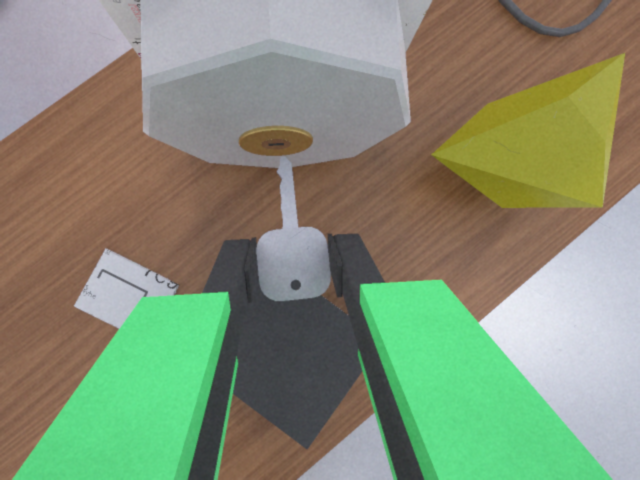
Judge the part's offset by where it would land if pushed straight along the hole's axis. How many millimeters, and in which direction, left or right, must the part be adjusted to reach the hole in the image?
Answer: 2.3 mm, left

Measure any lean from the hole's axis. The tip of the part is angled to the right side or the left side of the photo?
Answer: It is angled to the left side.

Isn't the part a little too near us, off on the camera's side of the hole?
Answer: Yes
